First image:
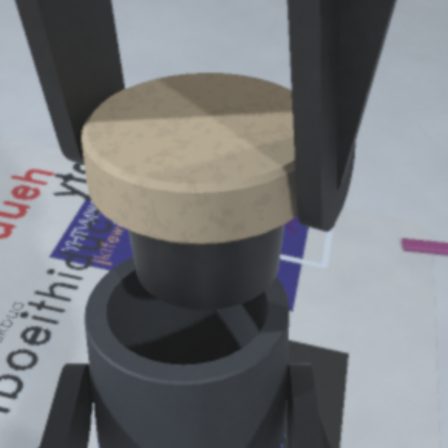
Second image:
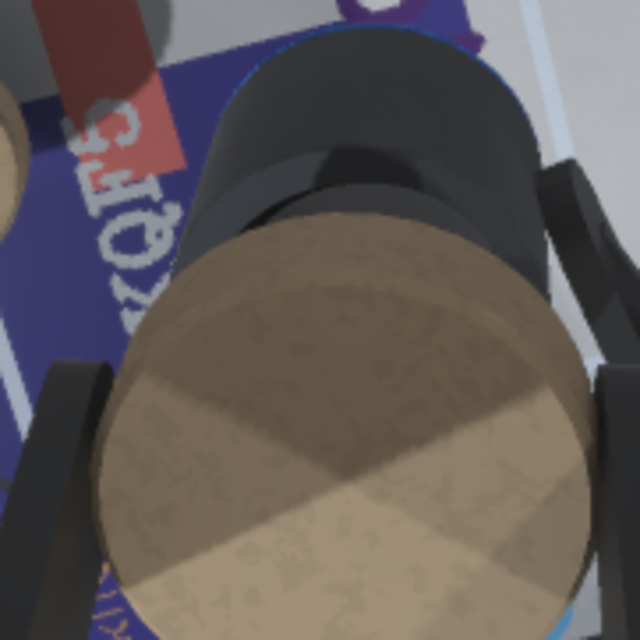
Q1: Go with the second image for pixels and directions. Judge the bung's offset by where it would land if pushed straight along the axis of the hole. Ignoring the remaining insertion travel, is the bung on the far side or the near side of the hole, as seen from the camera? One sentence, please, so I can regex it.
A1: It is on the near side.
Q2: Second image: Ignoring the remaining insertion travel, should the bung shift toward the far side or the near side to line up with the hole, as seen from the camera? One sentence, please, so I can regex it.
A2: It should shift toward the far side.
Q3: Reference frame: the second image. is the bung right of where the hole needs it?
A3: yes
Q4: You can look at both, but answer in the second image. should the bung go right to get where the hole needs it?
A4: no
